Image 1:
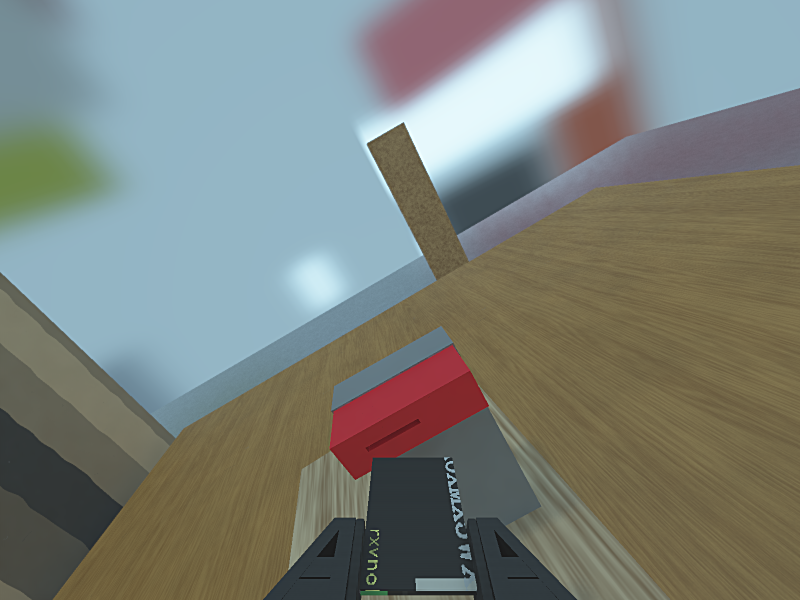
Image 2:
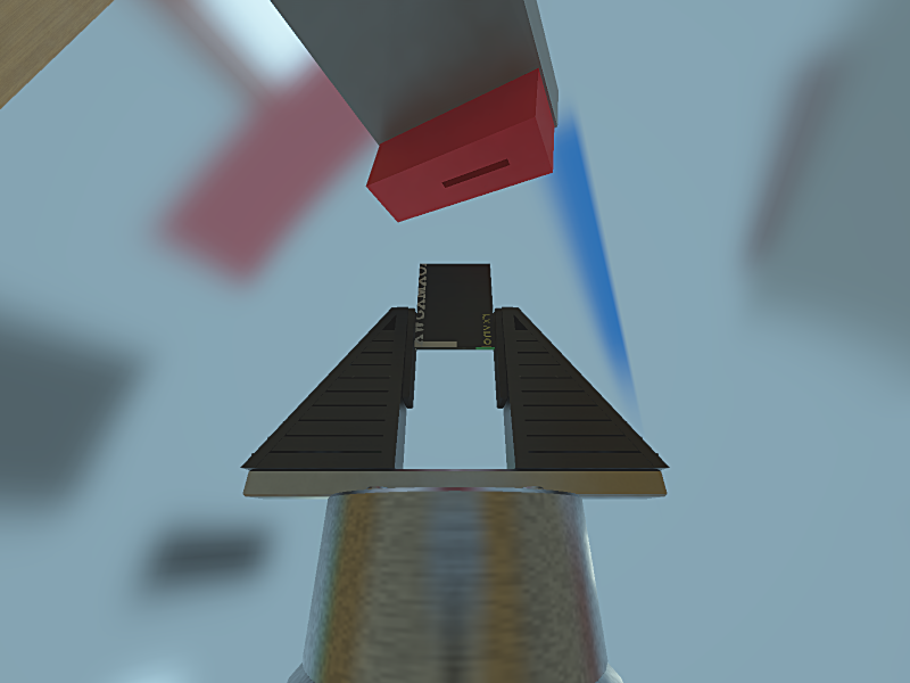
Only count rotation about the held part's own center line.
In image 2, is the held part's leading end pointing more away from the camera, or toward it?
away
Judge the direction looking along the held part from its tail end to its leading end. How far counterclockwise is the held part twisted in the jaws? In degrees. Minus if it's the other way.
0
